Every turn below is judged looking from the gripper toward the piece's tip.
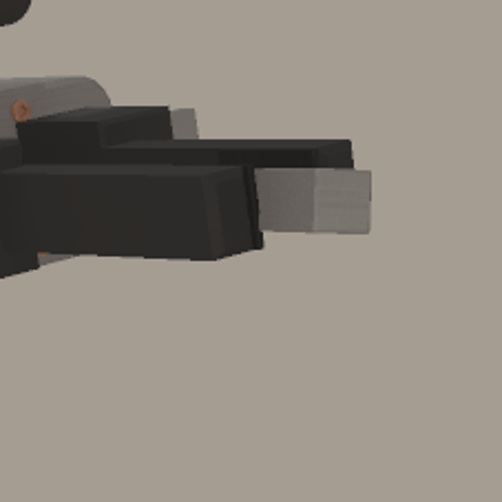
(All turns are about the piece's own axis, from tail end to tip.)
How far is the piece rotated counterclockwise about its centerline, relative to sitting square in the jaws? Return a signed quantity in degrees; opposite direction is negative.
13.3
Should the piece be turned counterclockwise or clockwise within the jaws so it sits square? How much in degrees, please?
Clockwise, 13.3°
